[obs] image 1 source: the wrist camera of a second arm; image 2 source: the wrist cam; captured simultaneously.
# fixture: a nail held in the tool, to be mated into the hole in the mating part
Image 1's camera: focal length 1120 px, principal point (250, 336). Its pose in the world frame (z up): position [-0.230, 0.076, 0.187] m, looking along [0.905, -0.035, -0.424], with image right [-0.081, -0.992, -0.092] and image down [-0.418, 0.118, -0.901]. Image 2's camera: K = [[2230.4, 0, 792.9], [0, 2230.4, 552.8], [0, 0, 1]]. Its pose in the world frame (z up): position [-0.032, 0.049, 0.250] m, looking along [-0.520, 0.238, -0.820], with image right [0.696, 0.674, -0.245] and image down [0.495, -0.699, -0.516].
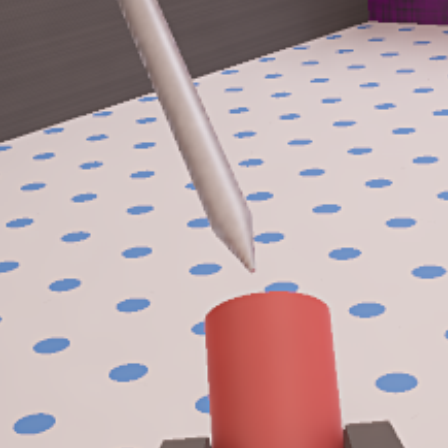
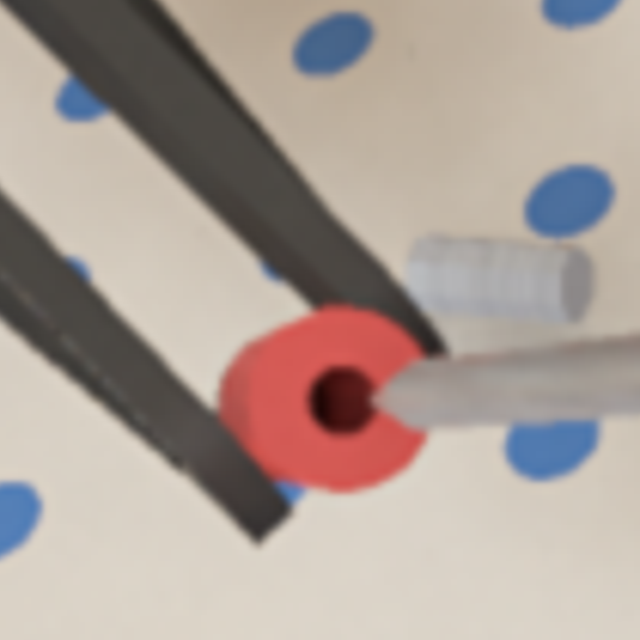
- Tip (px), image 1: (252, 270)
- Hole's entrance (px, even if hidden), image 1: (267, 318)
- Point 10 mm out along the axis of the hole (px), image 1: (259, 225)
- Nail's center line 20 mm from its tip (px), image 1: (193, 131)
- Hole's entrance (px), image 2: (342, 400)
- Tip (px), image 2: (376, 400)
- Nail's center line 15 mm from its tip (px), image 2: (493, 388)
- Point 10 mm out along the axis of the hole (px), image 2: (362, 398)
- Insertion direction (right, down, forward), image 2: [-0.31, -0.05, 0.95]
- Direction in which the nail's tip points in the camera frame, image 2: [-0.60, -0.01, 0.80]
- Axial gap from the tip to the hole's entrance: 5.6 mm
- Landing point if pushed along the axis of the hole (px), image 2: (364, 401)
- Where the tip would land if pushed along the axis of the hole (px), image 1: (257, 323)

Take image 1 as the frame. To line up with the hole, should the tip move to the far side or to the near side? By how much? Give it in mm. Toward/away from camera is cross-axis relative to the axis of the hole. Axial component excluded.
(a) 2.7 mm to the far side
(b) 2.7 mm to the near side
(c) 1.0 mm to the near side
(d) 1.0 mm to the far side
c

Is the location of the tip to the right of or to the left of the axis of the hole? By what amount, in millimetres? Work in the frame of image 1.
1.0 mm left

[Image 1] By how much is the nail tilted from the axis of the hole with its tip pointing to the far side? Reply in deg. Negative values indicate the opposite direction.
-11.2

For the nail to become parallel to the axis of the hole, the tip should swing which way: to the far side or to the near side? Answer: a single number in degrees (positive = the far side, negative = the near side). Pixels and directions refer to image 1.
11.2

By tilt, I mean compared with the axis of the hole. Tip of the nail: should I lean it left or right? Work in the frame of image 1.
Left.

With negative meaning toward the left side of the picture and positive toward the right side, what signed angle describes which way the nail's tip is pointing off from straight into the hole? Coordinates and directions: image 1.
+15.2°

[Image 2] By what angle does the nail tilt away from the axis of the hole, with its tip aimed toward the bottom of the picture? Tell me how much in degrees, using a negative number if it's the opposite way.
2.0

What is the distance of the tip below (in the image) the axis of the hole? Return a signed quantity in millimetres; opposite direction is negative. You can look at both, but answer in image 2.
0.0
